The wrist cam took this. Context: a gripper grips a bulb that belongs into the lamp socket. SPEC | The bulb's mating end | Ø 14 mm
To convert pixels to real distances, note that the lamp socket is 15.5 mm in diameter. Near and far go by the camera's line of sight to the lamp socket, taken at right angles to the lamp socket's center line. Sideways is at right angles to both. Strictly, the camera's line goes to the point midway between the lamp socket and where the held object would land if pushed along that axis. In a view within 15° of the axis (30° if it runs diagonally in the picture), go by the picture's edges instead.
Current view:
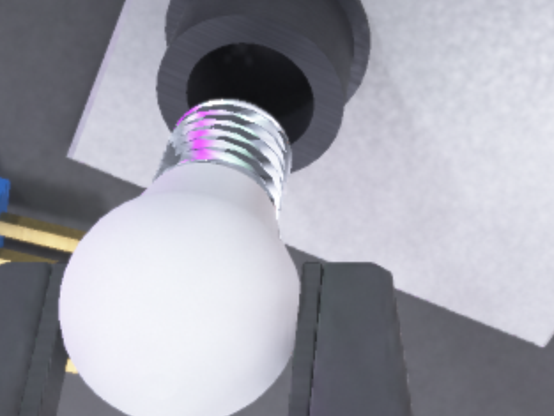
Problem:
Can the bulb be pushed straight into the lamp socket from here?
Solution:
Yes. It's lined up and straight, so slide it straight in.

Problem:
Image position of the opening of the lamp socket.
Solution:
(250, 100)

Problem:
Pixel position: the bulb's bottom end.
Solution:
(232, 148)

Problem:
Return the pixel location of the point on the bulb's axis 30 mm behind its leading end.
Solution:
(180, 316)

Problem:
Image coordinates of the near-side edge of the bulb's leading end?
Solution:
(246, 100)

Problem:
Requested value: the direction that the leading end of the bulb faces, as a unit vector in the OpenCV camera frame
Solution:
[0.00, -0.59, 0.81]

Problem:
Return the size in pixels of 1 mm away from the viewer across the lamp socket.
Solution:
7.0

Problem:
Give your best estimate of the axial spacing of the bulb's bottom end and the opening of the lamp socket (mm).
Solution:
12 mm

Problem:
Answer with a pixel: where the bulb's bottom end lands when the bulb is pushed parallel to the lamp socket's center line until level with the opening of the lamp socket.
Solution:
(247, 98)
